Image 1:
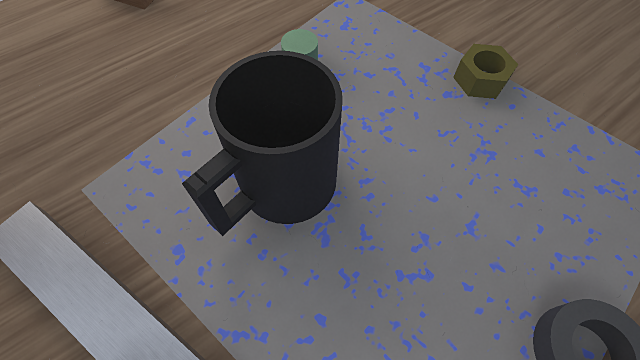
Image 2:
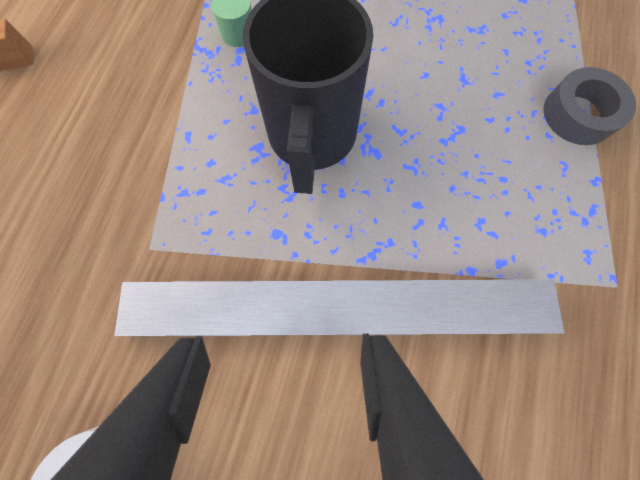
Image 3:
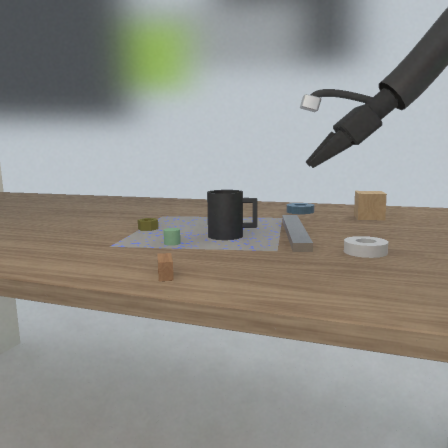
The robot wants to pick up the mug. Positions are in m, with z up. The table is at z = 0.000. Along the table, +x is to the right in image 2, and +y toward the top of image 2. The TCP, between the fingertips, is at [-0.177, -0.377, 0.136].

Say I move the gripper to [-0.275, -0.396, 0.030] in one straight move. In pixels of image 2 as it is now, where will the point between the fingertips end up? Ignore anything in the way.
[123, 379]

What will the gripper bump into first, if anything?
Nothing

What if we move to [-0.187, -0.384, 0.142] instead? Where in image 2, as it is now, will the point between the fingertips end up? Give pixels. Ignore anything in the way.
[238, 382]

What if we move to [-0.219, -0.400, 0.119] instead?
[142, 429]

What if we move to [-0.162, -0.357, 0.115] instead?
[335, 285]

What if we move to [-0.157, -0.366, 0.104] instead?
[348, 314]
